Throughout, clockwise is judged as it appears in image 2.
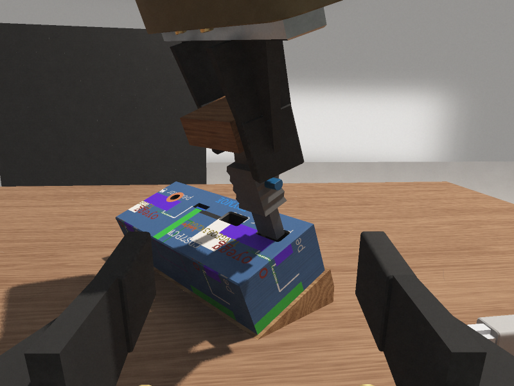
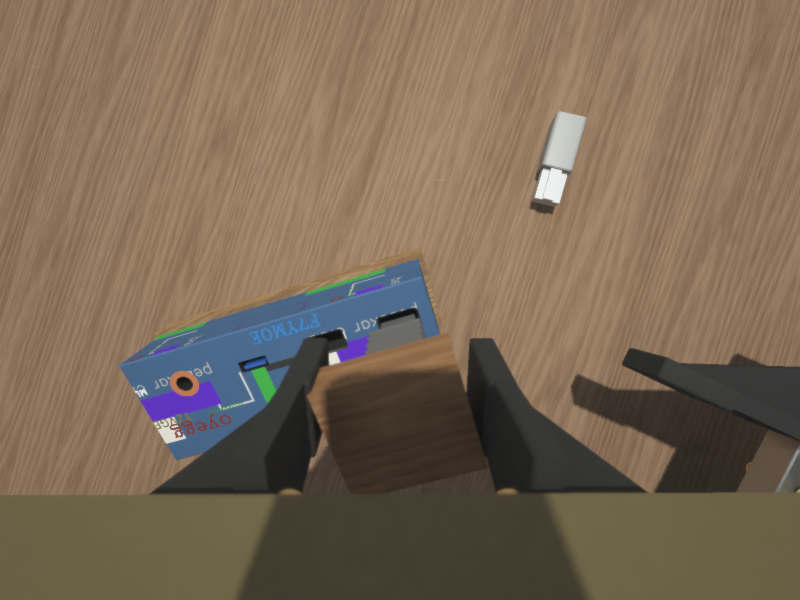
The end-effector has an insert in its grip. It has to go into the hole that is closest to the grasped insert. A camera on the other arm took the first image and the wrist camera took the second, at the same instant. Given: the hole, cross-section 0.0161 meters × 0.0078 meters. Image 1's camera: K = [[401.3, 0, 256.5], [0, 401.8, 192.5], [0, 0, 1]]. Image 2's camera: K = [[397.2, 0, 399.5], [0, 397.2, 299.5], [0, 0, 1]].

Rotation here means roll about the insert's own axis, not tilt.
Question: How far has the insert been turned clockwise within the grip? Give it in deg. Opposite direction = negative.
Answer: -17
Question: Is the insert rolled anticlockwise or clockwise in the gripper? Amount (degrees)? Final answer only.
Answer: 17 degrees anticlockwise
